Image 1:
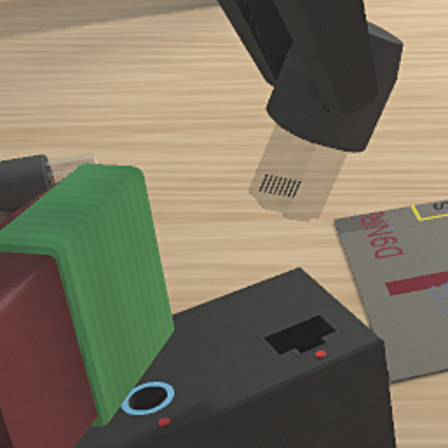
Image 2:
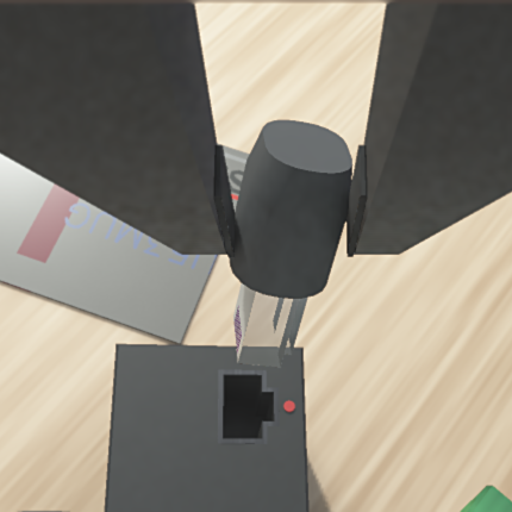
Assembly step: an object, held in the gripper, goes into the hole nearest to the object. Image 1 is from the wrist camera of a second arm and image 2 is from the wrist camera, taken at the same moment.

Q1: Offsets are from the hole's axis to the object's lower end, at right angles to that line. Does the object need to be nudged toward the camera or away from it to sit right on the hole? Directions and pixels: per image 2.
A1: Toward it
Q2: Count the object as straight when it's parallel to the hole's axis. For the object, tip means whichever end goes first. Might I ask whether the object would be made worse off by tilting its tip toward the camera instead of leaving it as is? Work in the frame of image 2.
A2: Yes
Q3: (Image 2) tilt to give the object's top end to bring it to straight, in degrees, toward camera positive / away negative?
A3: +30°
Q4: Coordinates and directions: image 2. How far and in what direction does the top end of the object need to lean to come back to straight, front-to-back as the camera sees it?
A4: 30° toward the camera
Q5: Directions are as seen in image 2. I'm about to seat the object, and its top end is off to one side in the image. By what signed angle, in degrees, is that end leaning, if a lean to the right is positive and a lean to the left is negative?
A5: 2°
